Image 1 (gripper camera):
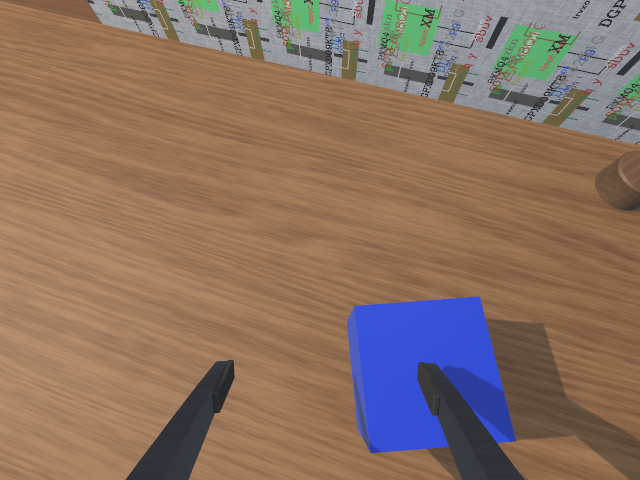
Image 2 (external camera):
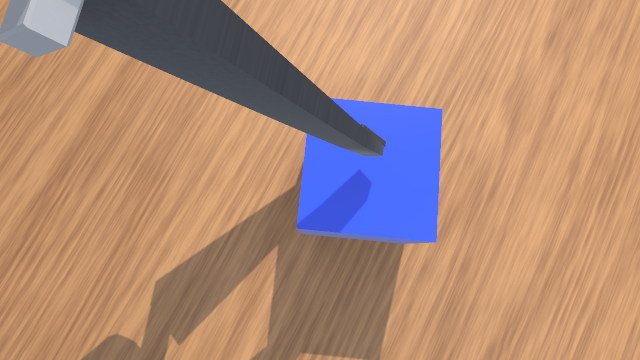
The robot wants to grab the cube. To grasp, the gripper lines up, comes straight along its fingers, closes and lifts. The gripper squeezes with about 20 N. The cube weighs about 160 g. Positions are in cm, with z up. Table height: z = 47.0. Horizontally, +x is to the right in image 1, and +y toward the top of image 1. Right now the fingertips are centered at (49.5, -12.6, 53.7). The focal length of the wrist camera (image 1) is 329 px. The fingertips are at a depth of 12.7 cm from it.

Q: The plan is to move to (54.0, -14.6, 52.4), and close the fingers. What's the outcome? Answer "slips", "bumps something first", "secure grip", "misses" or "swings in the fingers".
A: secure grip

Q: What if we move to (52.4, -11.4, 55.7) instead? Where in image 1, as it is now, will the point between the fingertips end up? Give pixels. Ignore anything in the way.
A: (411, 332)

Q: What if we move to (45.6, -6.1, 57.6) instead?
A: (213, 169)

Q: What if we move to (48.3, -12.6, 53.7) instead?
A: (294, 369)

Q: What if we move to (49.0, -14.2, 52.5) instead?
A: (313, 409)
